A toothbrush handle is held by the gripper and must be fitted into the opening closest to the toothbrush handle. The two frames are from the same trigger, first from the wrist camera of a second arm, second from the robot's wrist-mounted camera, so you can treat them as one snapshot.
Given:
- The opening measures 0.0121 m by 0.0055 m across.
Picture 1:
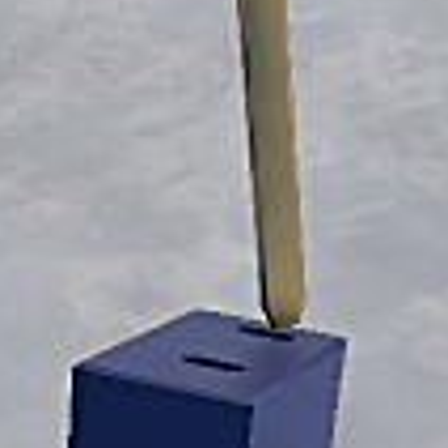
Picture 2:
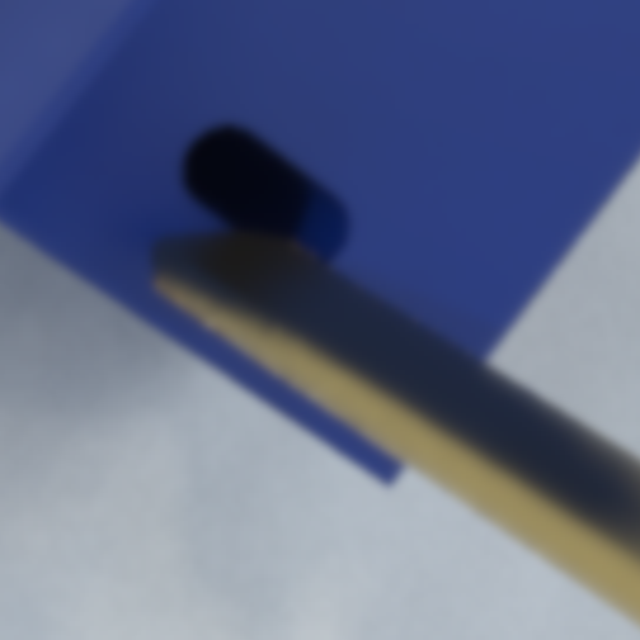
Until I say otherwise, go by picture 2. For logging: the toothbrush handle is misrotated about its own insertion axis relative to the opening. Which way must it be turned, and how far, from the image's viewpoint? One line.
clockwise 37 degrees
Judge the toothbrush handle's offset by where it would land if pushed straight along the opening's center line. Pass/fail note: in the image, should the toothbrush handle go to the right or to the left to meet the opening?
To the right
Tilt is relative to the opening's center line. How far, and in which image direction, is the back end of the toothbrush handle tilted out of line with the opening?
10° to the right
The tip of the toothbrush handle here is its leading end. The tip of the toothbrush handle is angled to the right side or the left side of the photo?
It is angled to the left side.
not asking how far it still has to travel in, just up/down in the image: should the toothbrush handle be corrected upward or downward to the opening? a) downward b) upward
b
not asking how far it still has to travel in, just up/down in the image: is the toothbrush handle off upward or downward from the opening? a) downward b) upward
a
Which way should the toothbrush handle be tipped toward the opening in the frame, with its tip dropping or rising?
dropping
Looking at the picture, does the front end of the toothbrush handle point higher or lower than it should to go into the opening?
higher
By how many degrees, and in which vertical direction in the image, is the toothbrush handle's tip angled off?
5° up
